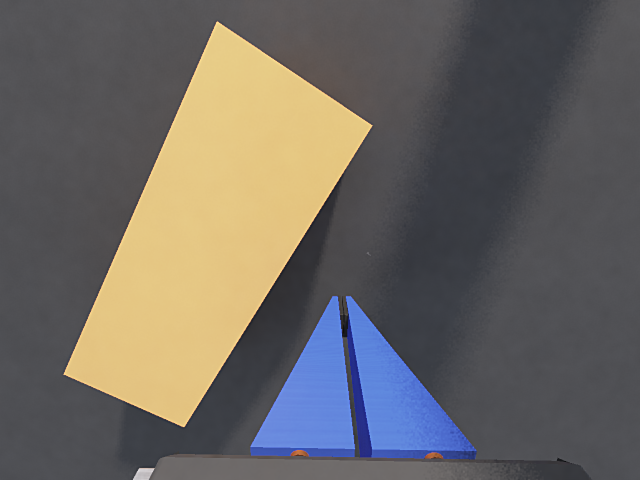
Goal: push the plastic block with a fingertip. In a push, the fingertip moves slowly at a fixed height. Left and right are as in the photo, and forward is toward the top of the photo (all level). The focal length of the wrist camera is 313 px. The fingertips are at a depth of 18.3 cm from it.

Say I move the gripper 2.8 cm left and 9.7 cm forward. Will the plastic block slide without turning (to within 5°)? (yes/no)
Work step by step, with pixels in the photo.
The push goes from [341, 306] to [287, 130].
In the photo, it goes mostly up.
The center of mass is at [220, 242].
The push's line passes right of the center of mass.
Pushing up, right of the center of mass, turns it counterclockwise.
Answer: no
